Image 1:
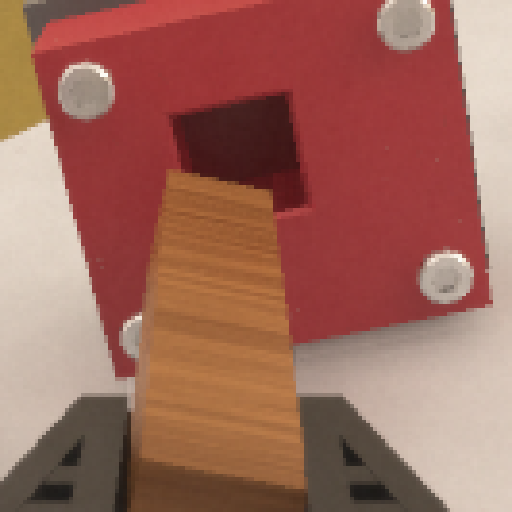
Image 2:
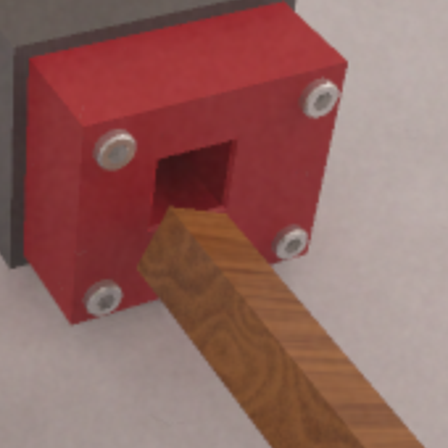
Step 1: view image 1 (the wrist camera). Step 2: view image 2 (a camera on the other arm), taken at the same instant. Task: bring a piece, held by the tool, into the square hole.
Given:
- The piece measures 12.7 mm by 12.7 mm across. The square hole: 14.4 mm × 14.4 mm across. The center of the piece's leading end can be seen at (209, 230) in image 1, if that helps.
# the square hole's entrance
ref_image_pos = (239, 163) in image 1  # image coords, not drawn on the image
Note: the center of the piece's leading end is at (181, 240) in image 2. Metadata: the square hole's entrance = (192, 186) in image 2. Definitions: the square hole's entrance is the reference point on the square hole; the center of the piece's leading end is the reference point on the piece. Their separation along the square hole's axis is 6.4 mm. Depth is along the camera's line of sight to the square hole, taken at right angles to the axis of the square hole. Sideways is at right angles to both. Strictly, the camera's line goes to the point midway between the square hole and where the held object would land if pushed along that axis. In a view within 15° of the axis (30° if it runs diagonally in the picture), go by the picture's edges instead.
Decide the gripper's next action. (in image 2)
Roll the piece 24° counterclockwise, as seen from its rear end. Move the piece 7.3 mm right and 1.7 mm towards the camera. Then guide it straight in.
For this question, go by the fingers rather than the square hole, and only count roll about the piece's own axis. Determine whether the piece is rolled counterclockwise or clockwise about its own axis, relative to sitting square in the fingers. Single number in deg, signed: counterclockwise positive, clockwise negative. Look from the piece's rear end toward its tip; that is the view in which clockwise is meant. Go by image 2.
-12
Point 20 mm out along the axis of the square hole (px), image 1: (242, 211)
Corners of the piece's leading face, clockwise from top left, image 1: (168, 169), (271, 191), (248, 288), (148, 268)
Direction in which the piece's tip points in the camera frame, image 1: [0.00, -0.44, 0.90]
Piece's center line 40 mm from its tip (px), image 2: (310, 401)
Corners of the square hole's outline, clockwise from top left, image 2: (159, 162), (234, 142), (223, 208), (151, 228)
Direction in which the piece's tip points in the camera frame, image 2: [-0.45, -0.63, 0.64]
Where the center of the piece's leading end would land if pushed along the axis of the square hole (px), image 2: (163, 218)
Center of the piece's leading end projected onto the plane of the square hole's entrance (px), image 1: (209, 214)
